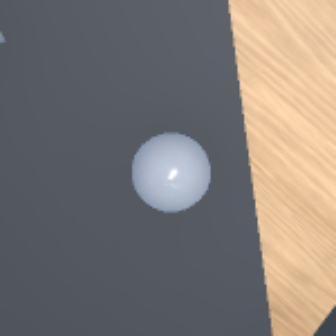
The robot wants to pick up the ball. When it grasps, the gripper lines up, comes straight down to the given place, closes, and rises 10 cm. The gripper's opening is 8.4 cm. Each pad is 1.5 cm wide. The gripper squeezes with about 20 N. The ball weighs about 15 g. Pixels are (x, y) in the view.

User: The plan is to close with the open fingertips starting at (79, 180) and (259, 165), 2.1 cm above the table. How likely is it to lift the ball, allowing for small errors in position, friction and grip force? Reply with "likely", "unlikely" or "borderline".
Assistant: likely
